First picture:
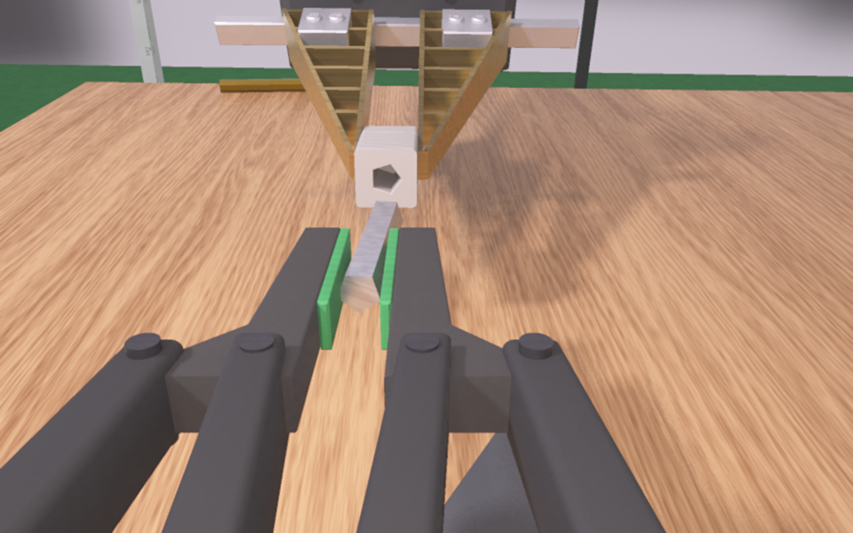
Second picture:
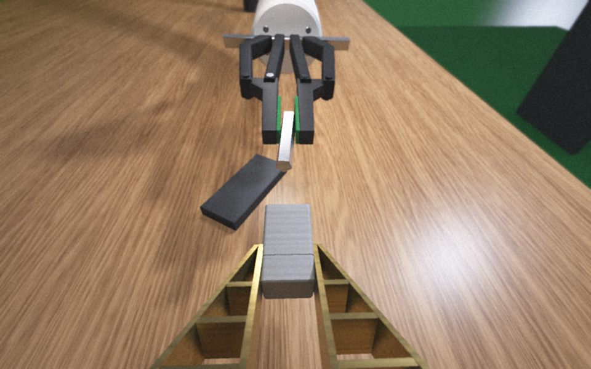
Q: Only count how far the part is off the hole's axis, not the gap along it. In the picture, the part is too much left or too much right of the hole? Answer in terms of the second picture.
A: Too much left
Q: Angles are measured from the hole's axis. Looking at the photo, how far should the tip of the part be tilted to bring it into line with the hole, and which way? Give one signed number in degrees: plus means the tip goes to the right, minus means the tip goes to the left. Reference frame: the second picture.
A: 4°
